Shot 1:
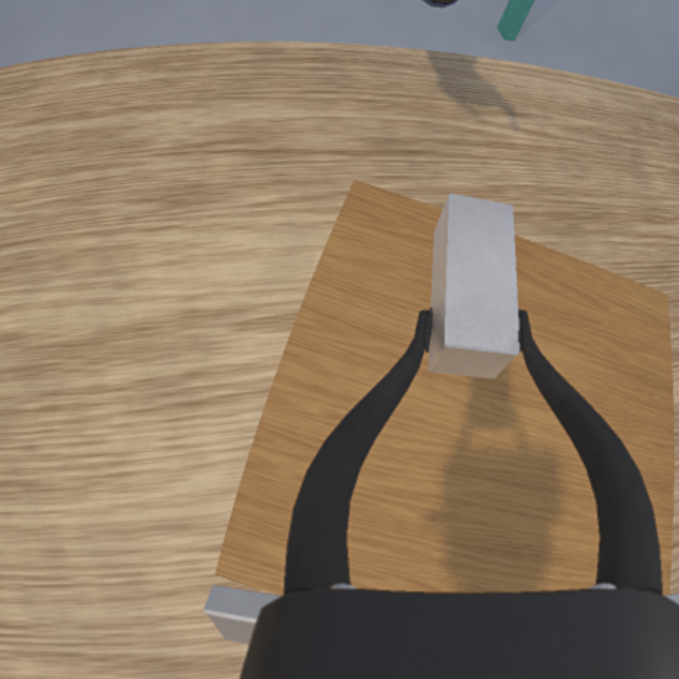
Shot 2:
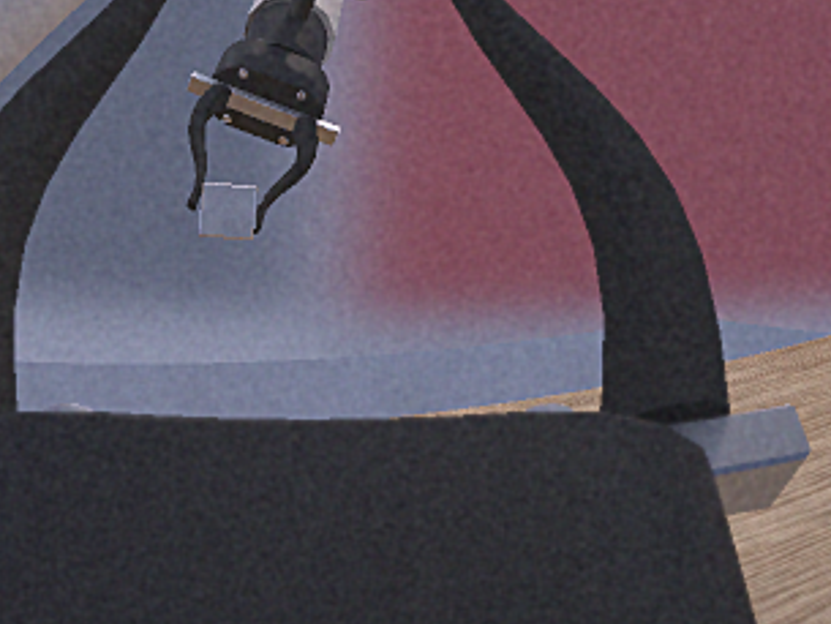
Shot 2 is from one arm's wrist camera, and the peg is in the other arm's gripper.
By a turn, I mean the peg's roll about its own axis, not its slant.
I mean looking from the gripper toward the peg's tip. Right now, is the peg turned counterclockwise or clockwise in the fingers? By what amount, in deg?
16° clockwise

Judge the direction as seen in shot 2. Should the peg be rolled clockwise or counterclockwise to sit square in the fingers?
clockwise

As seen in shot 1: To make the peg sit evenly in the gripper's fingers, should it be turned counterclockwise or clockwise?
counterclockwise
